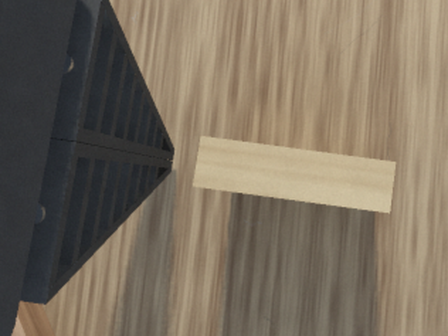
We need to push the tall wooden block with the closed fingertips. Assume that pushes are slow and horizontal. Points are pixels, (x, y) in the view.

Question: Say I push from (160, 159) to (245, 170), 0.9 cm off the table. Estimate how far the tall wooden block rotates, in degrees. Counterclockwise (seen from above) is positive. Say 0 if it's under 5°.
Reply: 0
